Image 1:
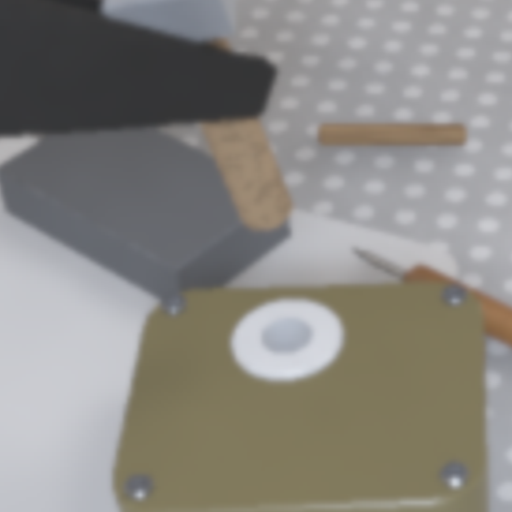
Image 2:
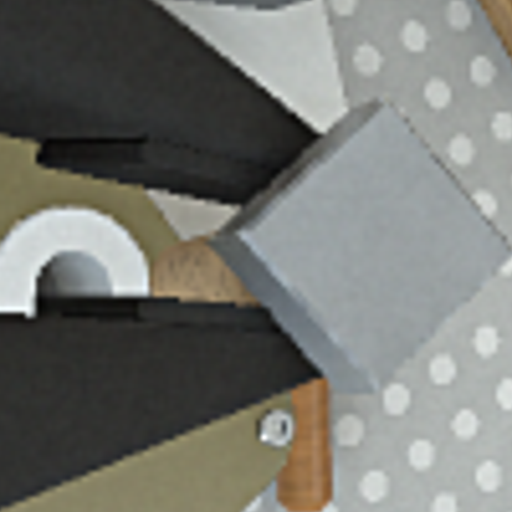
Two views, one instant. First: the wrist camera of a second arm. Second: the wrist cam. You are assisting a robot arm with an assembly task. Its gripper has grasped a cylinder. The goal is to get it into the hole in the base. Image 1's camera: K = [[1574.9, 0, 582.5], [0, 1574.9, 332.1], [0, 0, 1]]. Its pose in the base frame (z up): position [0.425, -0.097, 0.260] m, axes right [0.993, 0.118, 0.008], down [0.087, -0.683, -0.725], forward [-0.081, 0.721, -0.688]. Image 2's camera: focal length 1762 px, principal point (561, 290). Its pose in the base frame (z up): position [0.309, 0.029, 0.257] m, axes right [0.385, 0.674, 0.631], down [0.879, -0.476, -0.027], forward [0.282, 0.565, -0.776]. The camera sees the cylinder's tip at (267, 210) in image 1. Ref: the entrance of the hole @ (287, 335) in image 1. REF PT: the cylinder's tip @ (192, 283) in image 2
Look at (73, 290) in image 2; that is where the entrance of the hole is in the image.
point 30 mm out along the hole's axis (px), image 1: (266, 211)
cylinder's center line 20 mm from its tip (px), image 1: (232, 128)
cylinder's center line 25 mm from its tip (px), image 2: (266, 267)
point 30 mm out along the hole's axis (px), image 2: (190, 282)
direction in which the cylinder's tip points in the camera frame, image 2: [-0.47, 0.06, 0.88]
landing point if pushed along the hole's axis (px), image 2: (75, 291)
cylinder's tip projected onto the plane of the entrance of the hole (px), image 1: (288, 335)
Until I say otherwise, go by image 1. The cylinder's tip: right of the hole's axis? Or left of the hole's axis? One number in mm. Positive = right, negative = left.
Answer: 0.2
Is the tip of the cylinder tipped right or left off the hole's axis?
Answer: right
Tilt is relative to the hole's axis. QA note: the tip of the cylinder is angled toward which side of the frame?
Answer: Right
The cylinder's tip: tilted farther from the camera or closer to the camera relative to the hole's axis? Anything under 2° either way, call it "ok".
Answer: farther
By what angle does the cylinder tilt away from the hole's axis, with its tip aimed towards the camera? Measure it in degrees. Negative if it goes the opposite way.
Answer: -6.0
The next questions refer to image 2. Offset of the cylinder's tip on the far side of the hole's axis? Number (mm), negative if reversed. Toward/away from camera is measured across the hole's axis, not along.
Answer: 0.2
